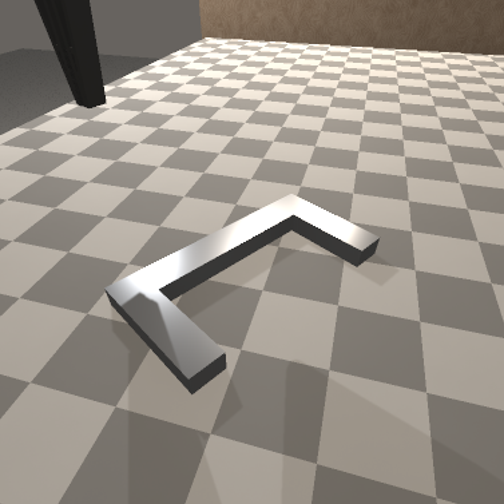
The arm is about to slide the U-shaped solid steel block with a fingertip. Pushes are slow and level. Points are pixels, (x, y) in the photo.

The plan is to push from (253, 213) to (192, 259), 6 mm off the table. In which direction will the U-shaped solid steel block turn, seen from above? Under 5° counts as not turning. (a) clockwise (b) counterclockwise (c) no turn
c
